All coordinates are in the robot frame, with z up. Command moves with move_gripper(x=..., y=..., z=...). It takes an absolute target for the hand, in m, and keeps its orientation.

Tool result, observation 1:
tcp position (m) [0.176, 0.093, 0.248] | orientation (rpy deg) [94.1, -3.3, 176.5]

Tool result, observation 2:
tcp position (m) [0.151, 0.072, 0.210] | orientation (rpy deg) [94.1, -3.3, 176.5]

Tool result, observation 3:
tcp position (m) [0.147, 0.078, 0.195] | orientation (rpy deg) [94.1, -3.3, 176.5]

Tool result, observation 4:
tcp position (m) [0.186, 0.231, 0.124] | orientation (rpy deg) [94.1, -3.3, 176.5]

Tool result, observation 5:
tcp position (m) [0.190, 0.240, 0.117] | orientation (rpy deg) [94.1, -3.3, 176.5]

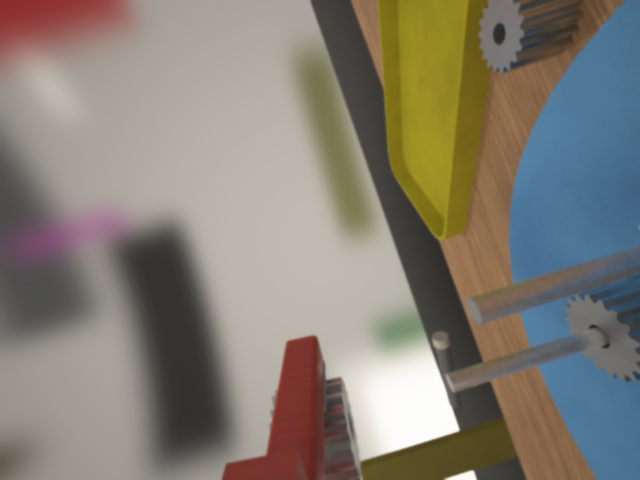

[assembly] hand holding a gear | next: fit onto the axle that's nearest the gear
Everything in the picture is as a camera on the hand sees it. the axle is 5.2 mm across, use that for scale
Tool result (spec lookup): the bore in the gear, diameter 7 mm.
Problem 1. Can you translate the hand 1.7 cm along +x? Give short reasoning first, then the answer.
Now at [0.190, 0.240, 0.117]
Move by [0.017, 0.000, 0.000]
x: 0.190 + 0.017 = 0.207
y: 0.240 + 0.000 = 0.240
z: 0.117 + 0.000 = 0.117
=> move_gripper(x=0.207, y=0.240, z=0.117)

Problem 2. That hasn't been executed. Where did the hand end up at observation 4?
[0.186, 0.231, 0.124]

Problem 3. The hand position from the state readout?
[0.190, 0.240, 0.117]
